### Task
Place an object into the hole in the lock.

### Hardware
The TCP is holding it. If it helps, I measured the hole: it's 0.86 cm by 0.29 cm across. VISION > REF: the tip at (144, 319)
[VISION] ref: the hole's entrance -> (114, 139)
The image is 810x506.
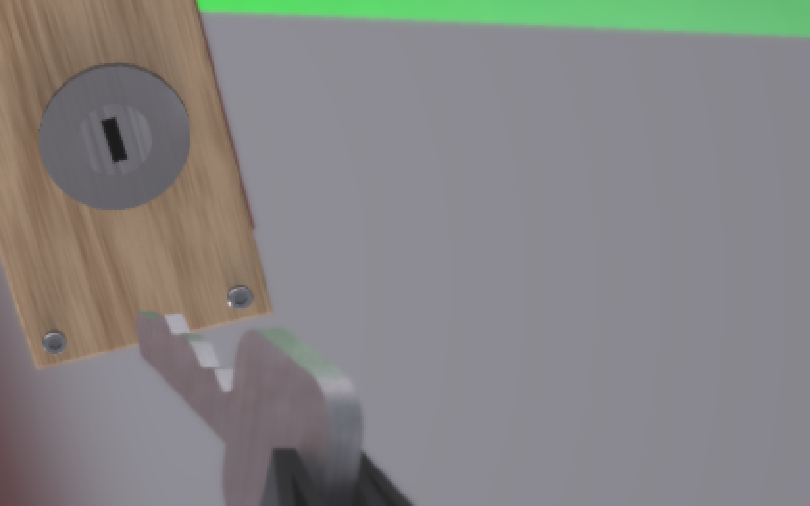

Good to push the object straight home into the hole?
Not yet. Swing the object's tail end 17° left and 4° away from the camera, pivoting on its tip. Turn it 21° counterclockwise, as seen from its tail end. Shift the object 2.4 mm left. Then push it straight in.

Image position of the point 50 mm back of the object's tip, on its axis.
(307, 476)

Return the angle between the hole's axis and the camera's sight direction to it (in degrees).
17°

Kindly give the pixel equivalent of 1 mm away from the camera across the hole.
5.1

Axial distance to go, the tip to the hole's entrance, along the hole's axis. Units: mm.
82.4 mm

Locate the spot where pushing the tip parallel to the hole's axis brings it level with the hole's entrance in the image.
(127, 137)

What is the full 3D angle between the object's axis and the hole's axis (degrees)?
17°
